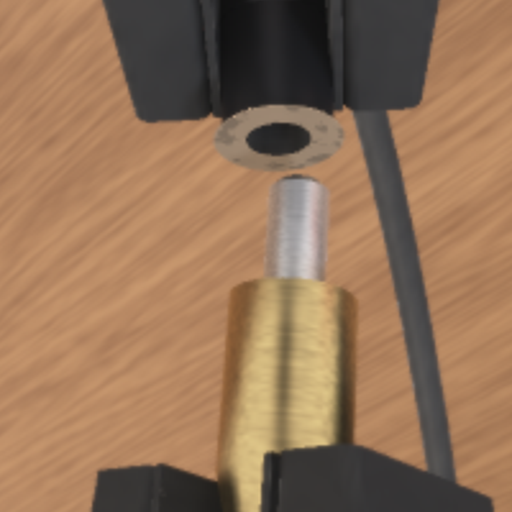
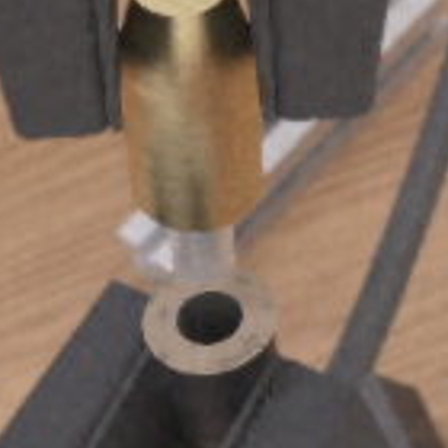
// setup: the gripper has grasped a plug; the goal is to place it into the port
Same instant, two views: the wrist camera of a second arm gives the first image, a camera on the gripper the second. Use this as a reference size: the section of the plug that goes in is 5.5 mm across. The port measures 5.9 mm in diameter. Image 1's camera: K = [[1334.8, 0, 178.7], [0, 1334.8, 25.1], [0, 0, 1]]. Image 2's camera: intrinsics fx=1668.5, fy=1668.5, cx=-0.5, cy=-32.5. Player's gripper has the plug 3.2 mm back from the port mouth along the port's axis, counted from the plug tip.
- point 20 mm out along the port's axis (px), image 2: (165, 163)
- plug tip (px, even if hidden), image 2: (203, 266)

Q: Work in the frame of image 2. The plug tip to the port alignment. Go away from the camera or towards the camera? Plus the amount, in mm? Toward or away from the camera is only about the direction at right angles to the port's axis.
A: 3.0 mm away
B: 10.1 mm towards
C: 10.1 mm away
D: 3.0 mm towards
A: D

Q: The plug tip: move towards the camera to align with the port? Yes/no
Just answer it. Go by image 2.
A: yes
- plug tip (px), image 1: (299, 183)
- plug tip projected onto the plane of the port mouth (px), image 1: (297, 152)
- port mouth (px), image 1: (278, 139)
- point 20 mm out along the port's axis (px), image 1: (289, 350)

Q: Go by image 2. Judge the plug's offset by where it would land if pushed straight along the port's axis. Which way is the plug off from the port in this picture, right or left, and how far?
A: Right, 0.7 mm
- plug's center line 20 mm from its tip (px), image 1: (287, 404)
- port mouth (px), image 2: (209, 317)

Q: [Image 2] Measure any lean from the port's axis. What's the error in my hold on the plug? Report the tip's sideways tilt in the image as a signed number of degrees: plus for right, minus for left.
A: -7°

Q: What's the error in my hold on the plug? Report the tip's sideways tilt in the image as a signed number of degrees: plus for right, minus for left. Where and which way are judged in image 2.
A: -7°
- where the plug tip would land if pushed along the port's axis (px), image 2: (210, 289)
